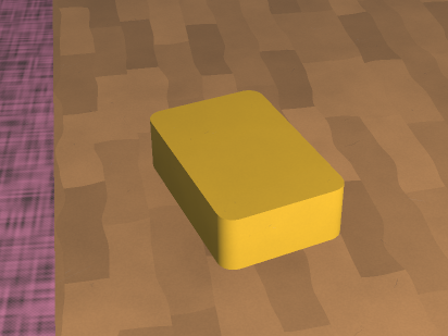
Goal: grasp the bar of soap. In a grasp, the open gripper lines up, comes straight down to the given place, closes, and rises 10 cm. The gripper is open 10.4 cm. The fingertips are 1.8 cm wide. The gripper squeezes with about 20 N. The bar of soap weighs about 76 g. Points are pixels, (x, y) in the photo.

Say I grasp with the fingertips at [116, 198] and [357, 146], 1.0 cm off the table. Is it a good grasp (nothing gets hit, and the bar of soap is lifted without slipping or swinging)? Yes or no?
Yes
